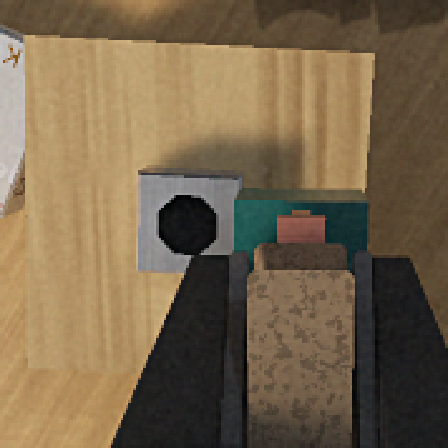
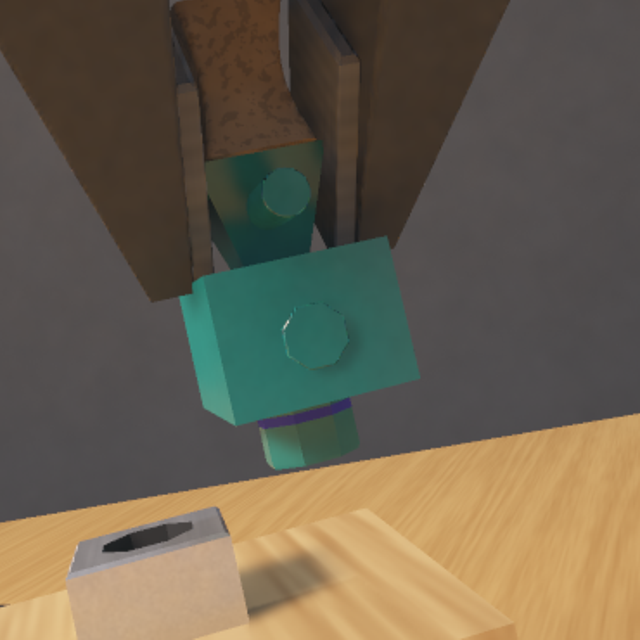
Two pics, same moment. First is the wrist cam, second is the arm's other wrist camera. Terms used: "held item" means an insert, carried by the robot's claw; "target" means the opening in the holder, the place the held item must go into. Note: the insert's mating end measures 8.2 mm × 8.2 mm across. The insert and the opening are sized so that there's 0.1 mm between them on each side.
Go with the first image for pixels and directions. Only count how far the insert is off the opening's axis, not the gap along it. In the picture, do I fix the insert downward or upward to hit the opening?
Fix it upward in the picture.
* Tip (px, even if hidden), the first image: (300, 273)
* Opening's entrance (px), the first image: (187, 225)
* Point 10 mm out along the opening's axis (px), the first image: (177, 237)
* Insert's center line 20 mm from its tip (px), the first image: (300, 309)
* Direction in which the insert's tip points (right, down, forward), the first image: [0.01, -0.20, 0.98]
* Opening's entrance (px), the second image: (148, 536)
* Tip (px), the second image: (314, 456)
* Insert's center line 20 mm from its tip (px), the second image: (266, 244)
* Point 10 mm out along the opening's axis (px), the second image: (125, 431)
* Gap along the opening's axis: 4.1 mm
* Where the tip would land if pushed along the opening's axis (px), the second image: (324, 501)
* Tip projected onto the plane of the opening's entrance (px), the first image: (300, 267)
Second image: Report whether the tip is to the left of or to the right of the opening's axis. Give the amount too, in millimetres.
16.5 mm right
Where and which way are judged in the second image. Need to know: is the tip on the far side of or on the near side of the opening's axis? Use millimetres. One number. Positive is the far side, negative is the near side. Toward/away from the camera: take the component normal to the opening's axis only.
-4.5
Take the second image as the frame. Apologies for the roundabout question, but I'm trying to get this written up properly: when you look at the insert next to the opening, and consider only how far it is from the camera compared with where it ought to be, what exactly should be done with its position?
Move it farther from the camera
